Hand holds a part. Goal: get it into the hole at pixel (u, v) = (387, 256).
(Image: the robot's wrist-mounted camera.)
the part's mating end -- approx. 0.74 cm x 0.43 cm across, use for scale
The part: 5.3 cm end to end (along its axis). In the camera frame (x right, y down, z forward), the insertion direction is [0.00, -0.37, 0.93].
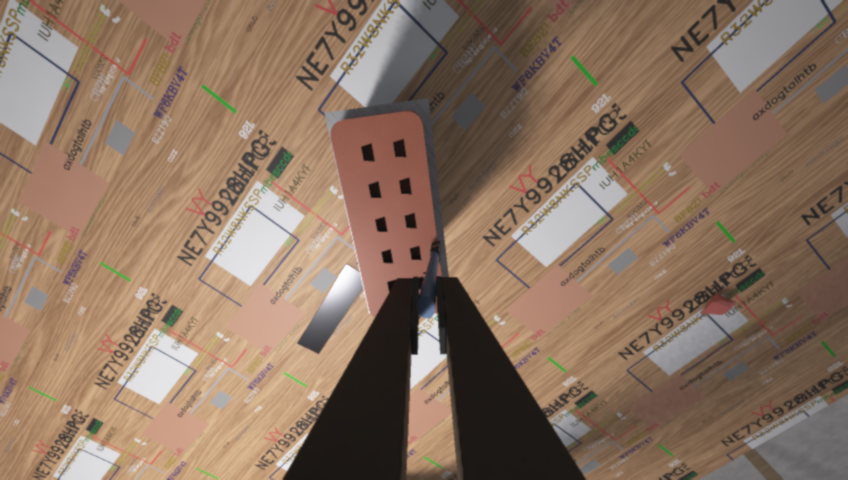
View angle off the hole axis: 25.3°
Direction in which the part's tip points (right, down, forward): [0.11, -0.41, 0.91]
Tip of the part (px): (436, 246)
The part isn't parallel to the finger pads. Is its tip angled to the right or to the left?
Right
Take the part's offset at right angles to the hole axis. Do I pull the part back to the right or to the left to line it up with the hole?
left
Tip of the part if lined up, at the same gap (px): (387, 257)
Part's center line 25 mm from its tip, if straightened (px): (438, 268)
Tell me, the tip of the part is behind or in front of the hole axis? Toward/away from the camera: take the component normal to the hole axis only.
In front
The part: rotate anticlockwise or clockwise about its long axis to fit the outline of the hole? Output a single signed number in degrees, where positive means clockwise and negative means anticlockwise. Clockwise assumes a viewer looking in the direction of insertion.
-1.8
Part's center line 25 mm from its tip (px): (432, 270)
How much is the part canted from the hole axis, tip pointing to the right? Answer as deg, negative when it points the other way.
6.2
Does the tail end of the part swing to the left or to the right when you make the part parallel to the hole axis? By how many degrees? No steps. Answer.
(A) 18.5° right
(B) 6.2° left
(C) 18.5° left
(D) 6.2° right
D
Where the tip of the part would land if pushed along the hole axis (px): (436, 246)
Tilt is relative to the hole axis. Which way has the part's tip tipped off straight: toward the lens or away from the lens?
Toward the lens, by 2.9°.
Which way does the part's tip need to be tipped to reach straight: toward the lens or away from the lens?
Away from the lens, by 2.9°.
